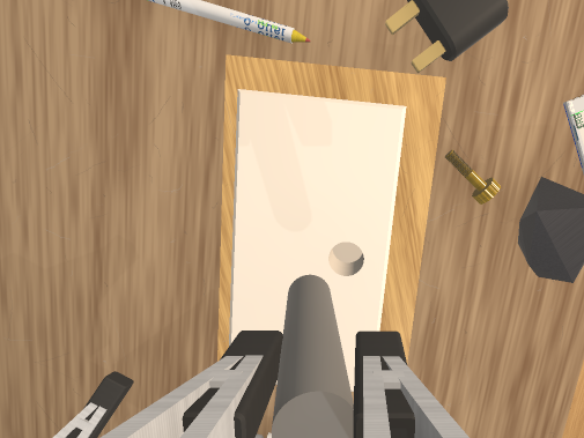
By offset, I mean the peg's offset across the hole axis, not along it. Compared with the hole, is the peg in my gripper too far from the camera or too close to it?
It's too far from the camera.
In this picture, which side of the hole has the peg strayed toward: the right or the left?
It has strayed toward the left.
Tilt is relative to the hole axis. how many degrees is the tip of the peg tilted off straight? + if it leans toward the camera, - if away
-2.6°
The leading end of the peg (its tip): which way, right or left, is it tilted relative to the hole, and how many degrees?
Left, 8.7°
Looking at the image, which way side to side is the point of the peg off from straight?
Left
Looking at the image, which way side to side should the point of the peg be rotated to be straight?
Right
